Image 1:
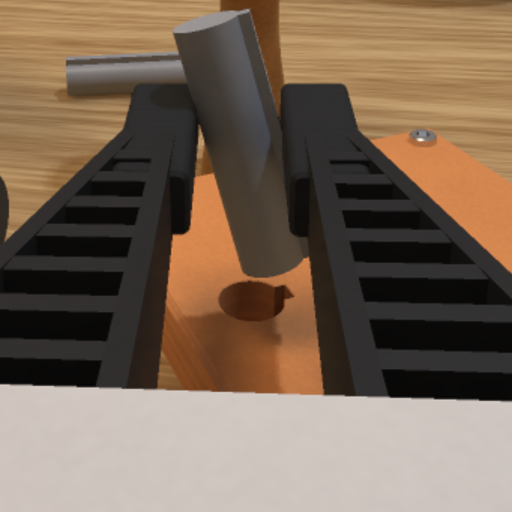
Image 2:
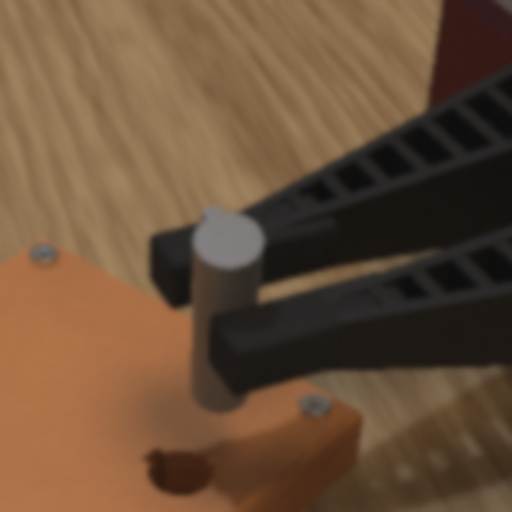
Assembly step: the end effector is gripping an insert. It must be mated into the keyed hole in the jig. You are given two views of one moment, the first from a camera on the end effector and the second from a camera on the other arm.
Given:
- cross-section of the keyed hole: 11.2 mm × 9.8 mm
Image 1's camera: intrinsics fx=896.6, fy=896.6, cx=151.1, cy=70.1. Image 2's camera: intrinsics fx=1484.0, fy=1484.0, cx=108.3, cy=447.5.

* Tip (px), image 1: (272, 261)
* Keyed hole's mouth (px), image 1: (251, 299)
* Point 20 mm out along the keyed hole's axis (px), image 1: (252, 181)
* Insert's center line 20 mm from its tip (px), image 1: (234, 125)
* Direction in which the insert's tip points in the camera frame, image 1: [0.28, 0.93, 0.22]
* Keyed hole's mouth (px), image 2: (180, 472)
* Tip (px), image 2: (220, 388)
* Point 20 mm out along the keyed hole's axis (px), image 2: (183, 368)
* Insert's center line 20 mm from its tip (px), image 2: (224, 307)
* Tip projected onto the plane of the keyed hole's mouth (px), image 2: (217, 447)
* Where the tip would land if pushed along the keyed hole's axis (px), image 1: (271, 332)

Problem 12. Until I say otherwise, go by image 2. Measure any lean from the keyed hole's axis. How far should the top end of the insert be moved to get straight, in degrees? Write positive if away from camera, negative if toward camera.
+17°

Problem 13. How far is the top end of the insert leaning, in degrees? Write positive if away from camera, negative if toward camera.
-17°

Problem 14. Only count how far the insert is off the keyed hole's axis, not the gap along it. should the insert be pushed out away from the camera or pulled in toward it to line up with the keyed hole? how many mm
pulled in toward the camera, 5.6 mm

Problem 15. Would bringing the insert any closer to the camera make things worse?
No

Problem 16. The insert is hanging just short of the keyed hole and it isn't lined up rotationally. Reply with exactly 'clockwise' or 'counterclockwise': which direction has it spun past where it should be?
clockwise

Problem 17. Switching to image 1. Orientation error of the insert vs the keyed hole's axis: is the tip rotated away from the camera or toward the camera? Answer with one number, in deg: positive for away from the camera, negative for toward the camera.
-7
